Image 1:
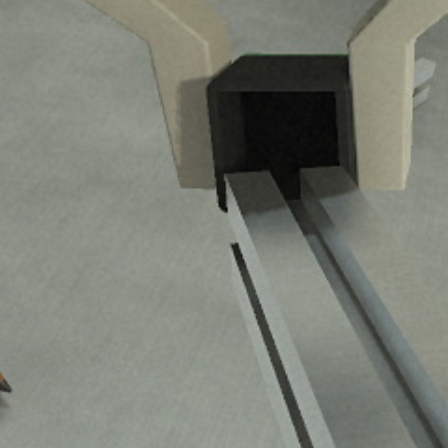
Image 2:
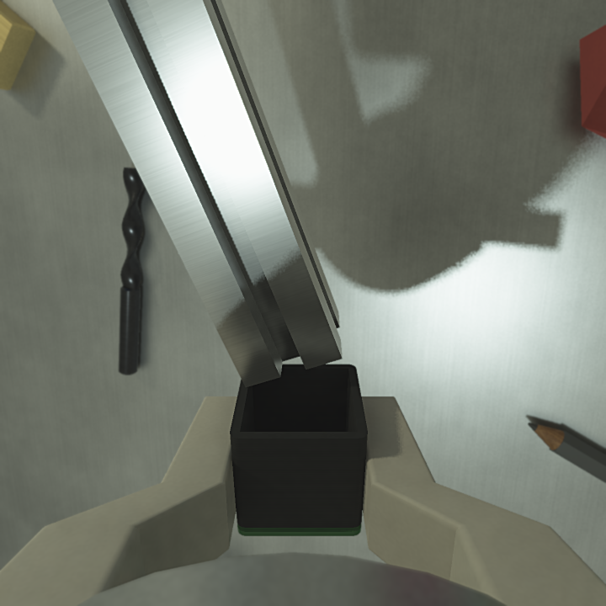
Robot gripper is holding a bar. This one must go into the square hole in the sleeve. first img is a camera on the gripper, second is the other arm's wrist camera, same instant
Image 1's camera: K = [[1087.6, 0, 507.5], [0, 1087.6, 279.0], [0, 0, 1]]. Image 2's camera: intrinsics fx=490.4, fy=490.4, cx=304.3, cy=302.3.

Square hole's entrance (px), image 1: (280,149)
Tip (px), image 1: (287,224)
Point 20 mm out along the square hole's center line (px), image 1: (255,185)
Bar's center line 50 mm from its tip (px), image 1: (347,343)
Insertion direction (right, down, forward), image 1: [0.01, -0.39, 0.92]
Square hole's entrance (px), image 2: (299,396)
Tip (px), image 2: (295,347)
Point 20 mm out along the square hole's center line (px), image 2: (298,301)
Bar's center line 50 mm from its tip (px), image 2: (192,108)
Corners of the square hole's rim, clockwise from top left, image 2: (251,368), (348,368), (357,431), (239,431)
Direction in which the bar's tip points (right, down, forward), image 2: [0.35, 0.85, 0.39]
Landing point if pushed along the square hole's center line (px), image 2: (295,362)
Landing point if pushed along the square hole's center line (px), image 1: (291,217)

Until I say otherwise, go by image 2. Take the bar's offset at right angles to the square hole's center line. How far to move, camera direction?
12.6 mm toward the camera.

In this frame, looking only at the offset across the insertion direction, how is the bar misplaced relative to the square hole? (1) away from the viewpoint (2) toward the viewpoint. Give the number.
1

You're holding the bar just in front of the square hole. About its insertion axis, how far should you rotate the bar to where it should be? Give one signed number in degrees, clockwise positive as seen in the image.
-2°

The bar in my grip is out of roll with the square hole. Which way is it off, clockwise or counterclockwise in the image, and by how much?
Clockwise, by 2°.

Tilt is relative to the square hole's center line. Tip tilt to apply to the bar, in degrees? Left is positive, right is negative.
+20°

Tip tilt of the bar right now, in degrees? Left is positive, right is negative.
-20°

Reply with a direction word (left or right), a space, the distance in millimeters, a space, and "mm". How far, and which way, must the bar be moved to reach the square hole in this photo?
right 0.7 mm

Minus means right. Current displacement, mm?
0.7 mm

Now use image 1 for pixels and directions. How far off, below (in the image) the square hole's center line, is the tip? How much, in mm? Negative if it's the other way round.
12.6

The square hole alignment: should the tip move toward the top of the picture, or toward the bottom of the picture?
Up

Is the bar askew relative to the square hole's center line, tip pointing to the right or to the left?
Left

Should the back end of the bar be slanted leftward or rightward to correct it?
It should be slanted leftward.
